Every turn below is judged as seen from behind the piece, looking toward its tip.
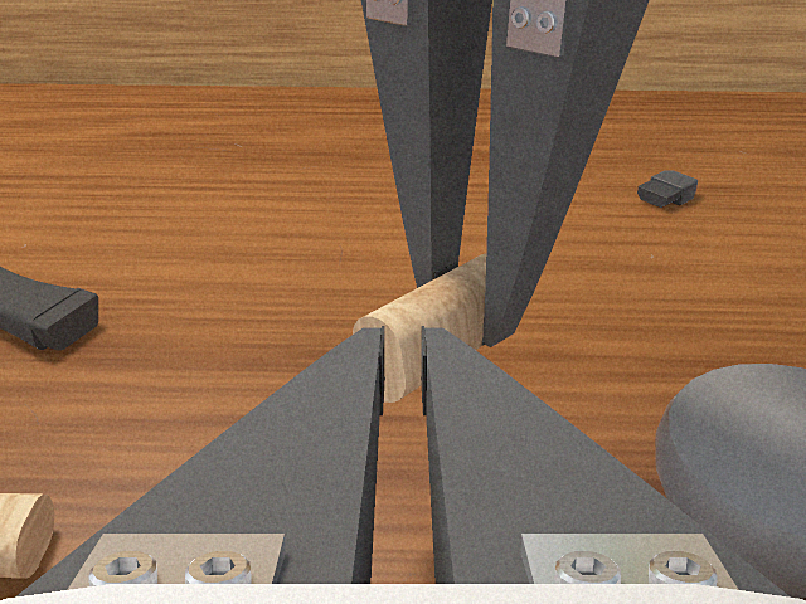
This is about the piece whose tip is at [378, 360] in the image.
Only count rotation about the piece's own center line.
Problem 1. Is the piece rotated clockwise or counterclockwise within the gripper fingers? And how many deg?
12° clockwise
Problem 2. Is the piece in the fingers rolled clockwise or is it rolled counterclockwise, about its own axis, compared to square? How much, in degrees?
12° clockwise
